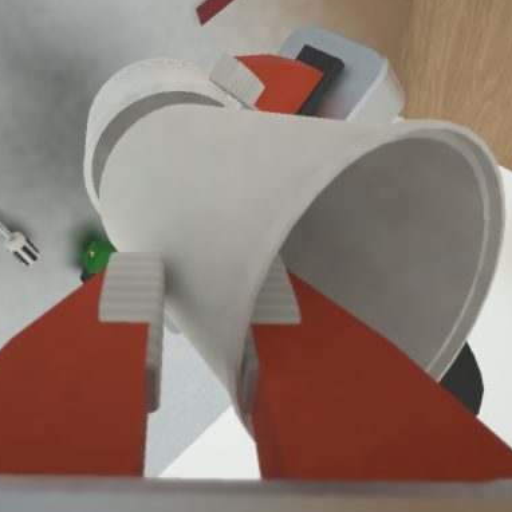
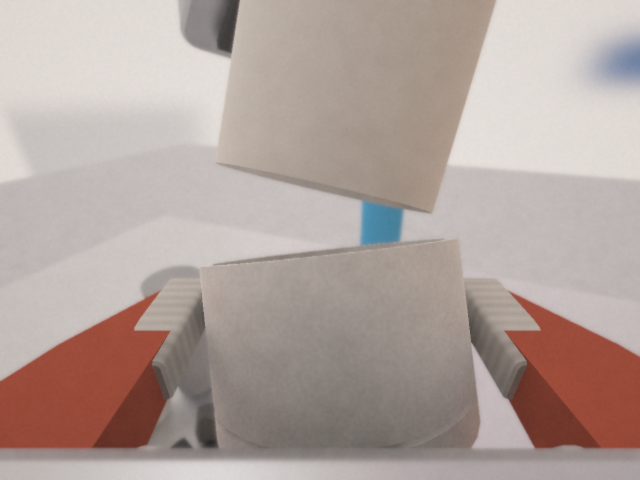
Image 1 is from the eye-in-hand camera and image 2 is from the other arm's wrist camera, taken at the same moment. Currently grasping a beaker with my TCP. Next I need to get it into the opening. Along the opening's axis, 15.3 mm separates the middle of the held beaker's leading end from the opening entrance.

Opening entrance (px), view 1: [174, 172]
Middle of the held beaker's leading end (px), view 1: [182, 192]
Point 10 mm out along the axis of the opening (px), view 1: [178, 186]
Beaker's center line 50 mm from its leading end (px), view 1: [297, 256]
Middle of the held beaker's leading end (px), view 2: [324, 189]
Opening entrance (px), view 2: [327, 251]
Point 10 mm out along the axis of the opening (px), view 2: [323, 210]
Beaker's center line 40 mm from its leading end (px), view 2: [363, 18]
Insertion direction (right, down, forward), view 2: [0.11, 0.99, -0.02]
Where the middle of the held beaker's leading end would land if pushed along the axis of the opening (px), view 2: [331, 250]
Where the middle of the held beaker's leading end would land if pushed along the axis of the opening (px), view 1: [175, 170]
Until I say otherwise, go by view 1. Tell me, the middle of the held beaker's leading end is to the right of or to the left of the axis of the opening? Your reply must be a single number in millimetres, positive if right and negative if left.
1
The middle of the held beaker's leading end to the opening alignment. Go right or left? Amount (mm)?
Left, 1 mm
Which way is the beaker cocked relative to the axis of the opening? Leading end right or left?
Left
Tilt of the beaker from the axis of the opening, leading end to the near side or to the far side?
Far side
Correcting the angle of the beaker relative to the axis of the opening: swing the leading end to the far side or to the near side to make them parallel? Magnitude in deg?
Near side, 6°
